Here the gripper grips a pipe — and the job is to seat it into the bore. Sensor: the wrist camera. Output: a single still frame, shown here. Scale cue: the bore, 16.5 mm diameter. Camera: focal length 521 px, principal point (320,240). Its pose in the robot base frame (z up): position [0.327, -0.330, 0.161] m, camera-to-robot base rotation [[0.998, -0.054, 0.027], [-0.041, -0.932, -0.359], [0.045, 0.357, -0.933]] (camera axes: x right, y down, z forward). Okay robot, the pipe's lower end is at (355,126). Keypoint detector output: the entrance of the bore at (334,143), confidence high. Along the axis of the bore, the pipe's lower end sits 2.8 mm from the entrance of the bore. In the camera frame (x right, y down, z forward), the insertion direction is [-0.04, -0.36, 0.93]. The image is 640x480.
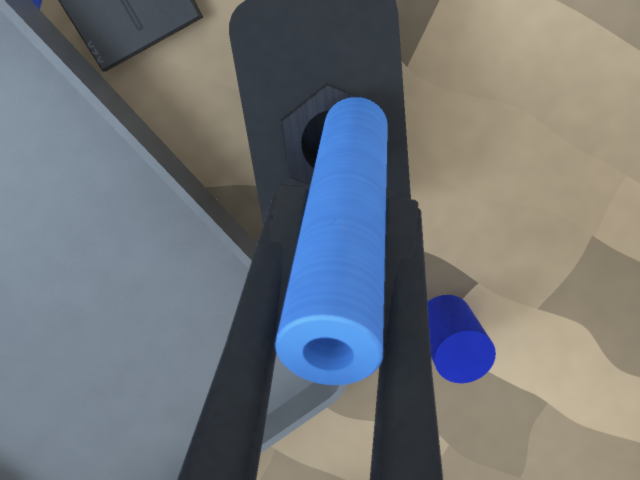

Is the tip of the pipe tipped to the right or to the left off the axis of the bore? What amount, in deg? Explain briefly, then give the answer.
Tip at (355,126)
50 mm back along its center line: (339,264)
If it were straight, that would be at (391,177)
The difference has a component of 46.8 px to the left
At about 6.18 px/mm, that's 46.8 / 6.18 = 7.6 mm
Its back end leans asin(7.6 / 50) = 9° that way, so its tip points to the right
Answer: 9° right
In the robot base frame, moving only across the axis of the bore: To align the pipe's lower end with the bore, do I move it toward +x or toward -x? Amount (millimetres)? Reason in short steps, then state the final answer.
Move to the right ≈ -5.0 mm, along [1.00, -0.04, 0.00]
Move toward the bottom of the picture ≈ 4.4 mm, along [-0.04, -1.00, 0.00]
x: -5.0 × 1.0 + 4.4 × -0.04 = -5.2 mm
Answer: 5.2 mm -x
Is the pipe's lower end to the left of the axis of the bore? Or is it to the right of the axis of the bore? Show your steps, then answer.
Tip at (355,126), bore at (334,143)
Gap along the axis ≈ 2.8 mm
Pushed straight in, it lands at (354,125)
Its miss has a component of 20.2 px to the right
Scale that way ≈ 4.0 px/mm
Offset = 20.2 / 4.0 = 5.0 mm
Answer: right
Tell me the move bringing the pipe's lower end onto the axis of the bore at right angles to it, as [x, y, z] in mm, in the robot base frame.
[-5.2, -4.2, 0.0]
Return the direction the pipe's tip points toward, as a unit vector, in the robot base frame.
[0.16, 0.31, -0.94]
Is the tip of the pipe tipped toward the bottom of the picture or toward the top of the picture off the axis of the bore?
up
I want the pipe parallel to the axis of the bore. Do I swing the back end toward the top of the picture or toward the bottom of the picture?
up
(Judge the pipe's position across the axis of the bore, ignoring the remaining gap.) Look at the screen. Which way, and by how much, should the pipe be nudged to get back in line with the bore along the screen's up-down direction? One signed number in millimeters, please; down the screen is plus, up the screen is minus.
+4.4 mm
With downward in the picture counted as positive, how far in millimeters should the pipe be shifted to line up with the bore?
+4.4 mm
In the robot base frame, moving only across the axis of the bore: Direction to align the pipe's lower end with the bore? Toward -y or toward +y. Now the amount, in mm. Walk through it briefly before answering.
Move to the right ≈ -5.0 mm, along [1.00, -0.04, 0.00]
Move toward the bottom of the picture ≈ 4.4 mm, along [-0.04, -1.00, 0.00]
y: -5.0 × -0.04 + 4.4 × -1.0 = -4.2 mm
Answer: 4.2 mm -y
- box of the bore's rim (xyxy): [301, 109, 366, 175]
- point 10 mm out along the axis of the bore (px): (337,151)
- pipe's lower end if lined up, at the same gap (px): (335,145)
